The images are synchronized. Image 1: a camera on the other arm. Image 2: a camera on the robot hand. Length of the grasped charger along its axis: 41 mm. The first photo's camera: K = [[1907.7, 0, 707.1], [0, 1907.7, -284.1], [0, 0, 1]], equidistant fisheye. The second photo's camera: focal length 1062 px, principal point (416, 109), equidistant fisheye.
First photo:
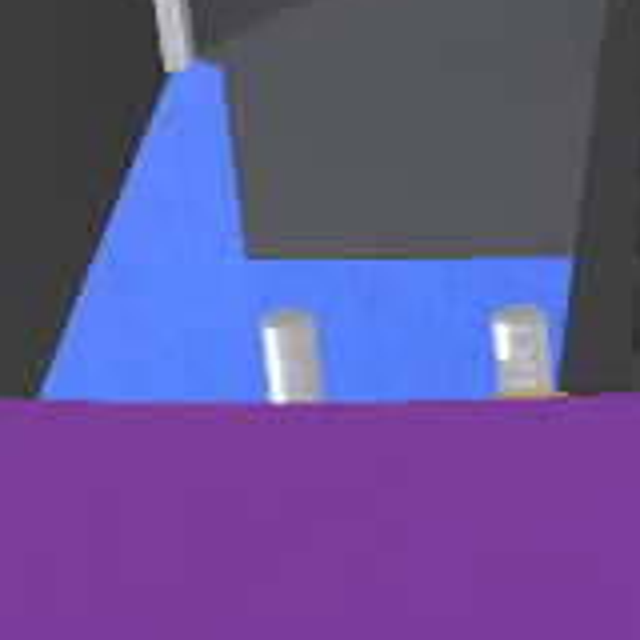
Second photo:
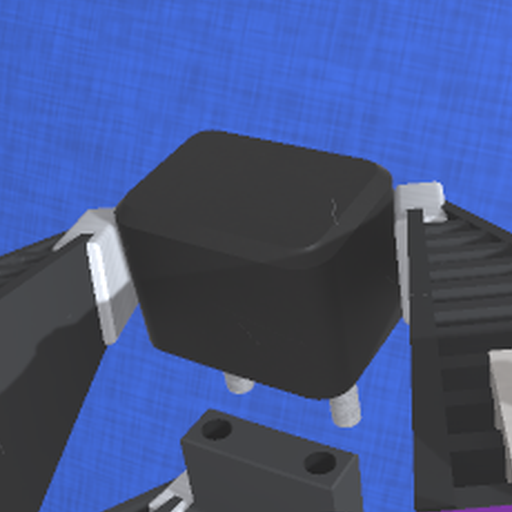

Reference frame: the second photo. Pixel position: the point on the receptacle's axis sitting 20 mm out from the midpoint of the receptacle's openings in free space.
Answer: (252, 347)
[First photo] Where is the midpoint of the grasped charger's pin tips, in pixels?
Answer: (401, 314)
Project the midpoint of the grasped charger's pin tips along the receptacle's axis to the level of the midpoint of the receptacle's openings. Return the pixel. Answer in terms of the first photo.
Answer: (391, 223)
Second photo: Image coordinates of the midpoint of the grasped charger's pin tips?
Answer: (292, 402)
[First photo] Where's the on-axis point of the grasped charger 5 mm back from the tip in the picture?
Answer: (407, 371)
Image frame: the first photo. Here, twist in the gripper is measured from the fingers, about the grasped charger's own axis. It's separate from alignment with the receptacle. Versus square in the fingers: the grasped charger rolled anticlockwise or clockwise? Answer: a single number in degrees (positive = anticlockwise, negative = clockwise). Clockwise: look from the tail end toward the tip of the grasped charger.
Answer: -27
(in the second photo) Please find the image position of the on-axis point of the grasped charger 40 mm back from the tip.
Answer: (250, 189)
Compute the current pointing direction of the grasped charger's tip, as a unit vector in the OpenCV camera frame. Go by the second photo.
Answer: [0.07, 0.86, 0.50]
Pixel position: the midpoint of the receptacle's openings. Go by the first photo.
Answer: (433, 238)
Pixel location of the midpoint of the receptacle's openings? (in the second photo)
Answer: (267, 446)
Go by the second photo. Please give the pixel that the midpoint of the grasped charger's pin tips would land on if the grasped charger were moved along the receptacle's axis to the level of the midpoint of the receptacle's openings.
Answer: (297, 440)
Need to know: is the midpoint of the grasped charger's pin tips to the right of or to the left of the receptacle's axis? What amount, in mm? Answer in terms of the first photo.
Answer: left, 3.1 mm
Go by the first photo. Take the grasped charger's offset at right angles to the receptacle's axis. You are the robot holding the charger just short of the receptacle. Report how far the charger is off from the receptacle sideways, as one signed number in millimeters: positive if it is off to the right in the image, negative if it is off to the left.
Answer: -3.1 mm
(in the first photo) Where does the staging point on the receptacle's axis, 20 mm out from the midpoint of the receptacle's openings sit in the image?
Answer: (457, 460)
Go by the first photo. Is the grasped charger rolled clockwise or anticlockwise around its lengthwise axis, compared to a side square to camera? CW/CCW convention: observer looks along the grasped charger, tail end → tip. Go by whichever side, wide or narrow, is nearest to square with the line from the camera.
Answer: anticlockwise
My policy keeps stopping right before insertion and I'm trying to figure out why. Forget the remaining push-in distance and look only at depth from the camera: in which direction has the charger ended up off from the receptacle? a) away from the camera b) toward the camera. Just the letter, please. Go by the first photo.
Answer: a
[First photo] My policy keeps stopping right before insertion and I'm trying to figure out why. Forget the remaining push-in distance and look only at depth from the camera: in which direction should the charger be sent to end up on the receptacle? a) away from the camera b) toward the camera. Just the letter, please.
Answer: b
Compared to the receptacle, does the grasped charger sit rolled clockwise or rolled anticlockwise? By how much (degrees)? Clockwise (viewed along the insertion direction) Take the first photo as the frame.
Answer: clockwise, 1°
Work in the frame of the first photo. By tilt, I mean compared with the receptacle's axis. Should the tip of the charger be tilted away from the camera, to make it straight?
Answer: No
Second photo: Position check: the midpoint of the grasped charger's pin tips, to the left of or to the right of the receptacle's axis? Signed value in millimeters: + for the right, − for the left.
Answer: 4.9
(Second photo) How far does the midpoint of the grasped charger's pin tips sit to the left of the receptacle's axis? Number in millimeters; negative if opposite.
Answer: -4.9
